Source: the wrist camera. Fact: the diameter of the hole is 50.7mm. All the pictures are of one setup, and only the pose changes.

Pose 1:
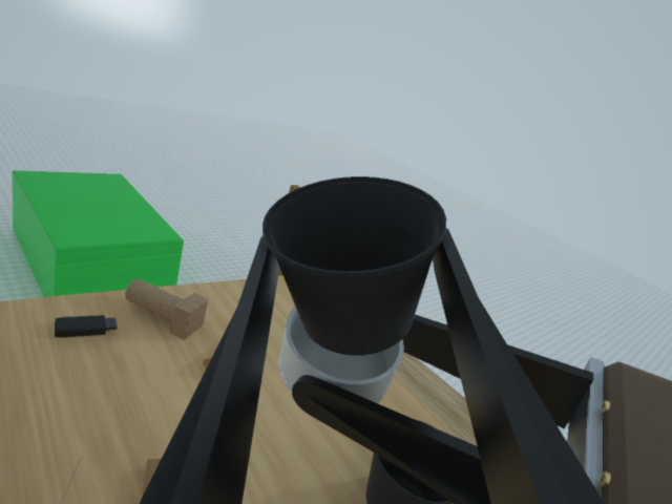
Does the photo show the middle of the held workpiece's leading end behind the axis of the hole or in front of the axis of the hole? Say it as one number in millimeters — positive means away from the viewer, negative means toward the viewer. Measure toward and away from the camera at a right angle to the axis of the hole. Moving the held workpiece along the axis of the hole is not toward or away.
1
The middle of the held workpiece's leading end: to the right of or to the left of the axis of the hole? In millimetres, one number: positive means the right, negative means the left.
2
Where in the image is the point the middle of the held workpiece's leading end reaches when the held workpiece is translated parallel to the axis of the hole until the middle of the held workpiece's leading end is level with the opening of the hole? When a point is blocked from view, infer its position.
[350, 332]
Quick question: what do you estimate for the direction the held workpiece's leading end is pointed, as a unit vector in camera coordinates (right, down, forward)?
[0.06, 0.81, 0.58]

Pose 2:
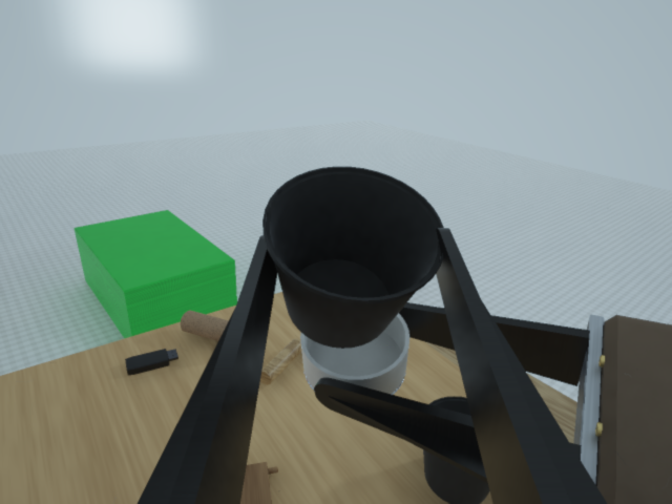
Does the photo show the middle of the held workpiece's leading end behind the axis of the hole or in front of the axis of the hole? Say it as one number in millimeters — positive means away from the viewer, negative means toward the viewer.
-5
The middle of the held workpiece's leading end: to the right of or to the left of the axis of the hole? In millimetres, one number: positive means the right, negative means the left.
-7
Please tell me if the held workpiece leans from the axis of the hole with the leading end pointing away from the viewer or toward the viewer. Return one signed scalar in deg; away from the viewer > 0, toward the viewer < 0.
11
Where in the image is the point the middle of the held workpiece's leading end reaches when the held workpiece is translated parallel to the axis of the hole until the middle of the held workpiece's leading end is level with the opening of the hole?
[340, 342]
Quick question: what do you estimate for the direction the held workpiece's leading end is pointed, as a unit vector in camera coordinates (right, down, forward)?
[-0.12, 0.65, 0.75]

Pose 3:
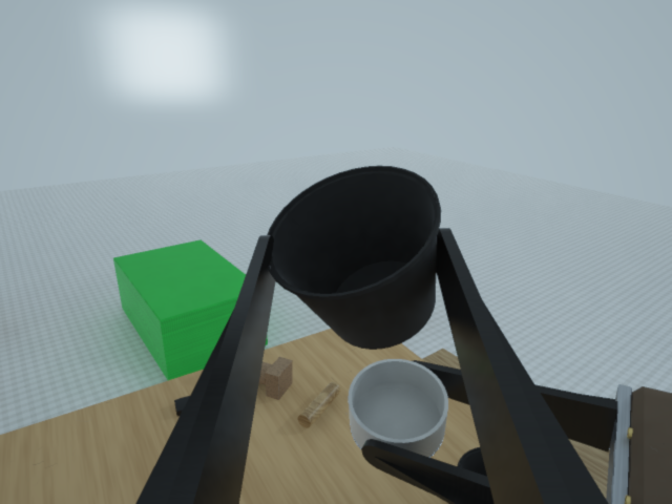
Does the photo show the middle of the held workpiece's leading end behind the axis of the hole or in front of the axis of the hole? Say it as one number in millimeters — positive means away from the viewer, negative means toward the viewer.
-6
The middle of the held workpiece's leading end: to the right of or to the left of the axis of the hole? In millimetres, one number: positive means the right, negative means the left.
-9
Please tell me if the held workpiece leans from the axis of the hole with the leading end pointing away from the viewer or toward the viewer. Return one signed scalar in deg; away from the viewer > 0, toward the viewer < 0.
11
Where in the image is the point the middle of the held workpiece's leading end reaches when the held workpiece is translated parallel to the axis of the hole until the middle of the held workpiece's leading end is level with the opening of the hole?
[380, 405]
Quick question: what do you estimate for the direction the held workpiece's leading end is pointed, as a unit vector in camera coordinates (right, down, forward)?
[0.32, 0.67, 0.67]

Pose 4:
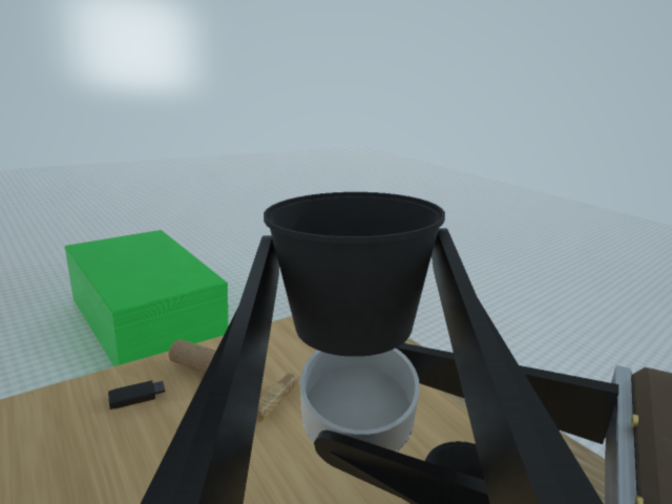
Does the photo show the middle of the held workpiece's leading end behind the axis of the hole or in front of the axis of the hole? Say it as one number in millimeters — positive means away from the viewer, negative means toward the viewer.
1
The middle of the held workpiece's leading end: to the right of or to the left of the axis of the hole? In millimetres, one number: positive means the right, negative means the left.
-4
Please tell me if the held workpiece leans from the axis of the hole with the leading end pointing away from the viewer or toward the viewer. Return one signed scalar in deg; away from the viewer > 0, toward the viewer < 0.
-15
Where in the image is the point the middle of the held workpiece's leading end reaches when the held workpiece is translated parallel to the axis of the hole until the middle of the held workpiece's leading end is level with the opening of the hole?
[351, 377]
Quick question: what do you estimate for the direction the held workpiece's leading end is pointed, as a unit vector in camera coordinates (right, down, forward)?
[0.01, 0.94, 0.34]

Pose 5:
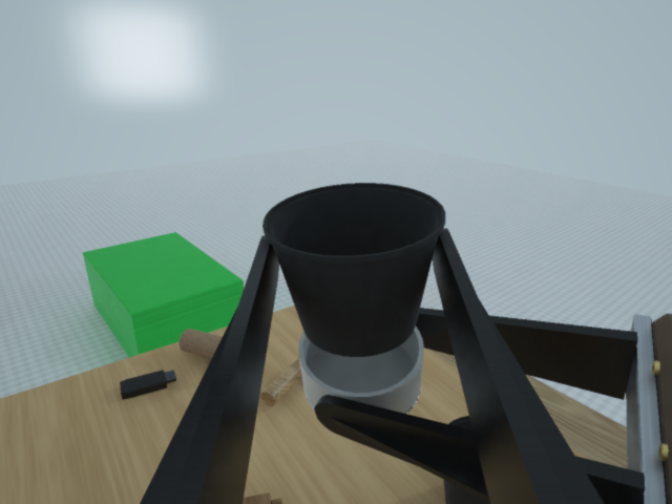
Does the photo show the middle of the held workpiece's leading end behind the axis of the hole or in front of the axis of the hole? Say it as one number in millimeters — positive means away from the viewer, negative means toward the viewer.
4
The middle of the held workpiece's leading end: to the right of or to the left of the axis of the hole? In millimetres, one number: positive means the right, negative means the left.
0
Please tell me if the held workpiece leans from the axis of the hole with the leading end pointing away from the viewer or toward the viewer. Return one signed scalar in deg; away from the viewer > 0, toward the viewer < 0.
-7
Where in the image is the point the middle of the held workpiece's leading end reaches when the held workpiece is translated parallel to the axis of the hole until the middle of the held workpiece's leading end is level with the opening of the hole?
[359, 337]
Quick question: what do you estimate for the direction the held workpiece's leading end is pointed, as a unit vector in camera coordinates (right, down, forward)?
[0.07, 0.88, 0.47]

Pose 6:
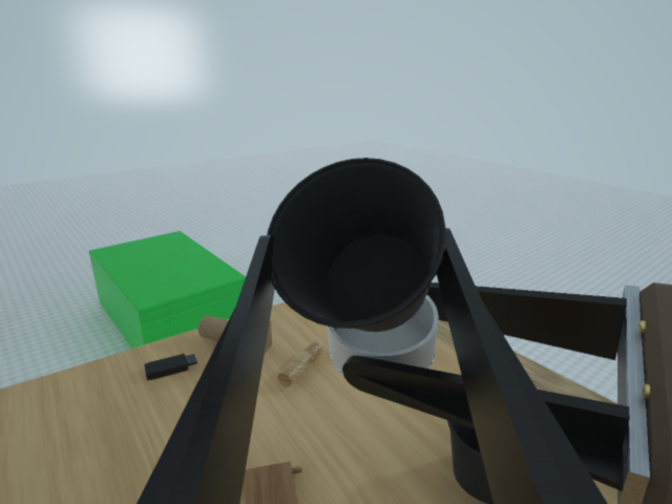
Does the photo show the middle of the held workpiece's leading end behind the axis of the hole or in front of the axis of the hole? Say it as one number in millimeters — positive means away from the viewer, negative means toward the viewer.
0
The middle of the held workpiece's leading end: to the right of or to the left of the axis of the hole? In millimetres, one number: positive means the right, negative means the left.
-3
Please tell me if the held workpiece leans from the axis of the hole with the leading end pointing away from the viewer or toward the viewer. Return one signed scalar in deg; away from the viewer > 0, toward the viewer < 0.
31
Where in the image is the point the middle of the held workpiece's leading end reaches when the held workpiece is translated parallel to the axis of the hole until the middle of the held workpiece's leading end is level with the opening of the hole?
[376, 313]
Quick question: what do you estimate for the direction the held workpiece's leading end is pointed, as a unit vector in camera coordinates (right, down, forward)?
[0.27, 0.39, 0.88]
